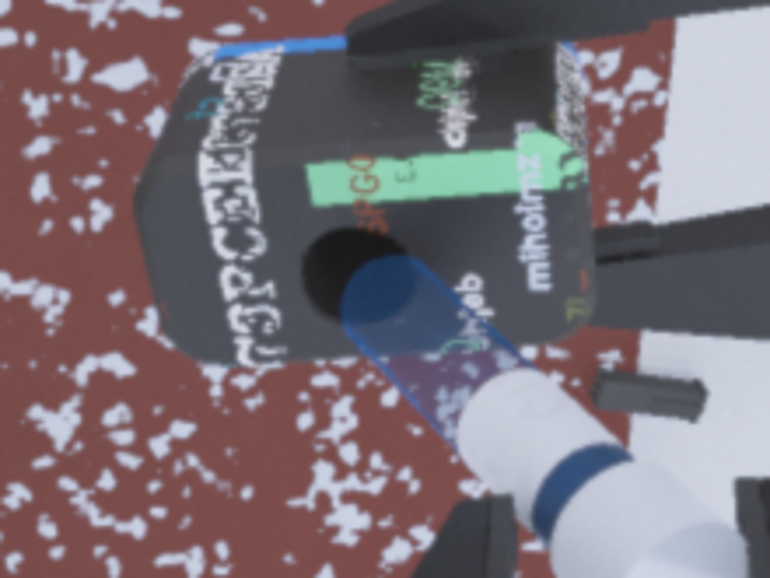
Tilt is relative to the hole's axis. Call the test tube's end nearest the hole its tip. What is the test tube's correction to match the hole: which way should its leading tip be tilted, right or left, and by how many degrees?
Right, 28.1 degrees
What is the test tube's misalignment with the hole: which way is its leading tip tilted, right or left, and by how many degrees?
Left, 28.1 degrees
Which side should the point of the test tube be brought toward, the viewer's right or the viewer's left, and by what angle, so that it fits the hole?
The viewer's right, 28.1°
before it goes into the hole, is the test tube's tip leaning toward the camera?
no
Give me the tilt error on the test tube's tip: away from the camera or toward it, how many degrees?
Away from the camera, 9.5°
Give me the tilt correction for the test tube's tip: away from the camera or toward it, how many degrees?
Toward the camera, 9.5°
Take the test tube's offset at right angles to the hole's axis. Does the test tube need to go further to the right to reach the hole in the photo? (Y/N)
N
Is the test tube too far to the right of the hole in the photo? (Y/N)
Y
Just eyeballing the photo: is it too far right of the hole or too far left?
It's too far right.
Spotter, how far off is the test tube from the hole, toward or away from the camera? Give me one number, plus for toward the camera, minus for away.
+0.8 mm
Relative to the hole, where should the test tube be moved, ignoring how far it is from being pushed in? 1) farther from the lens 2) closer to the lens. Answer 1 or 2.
1
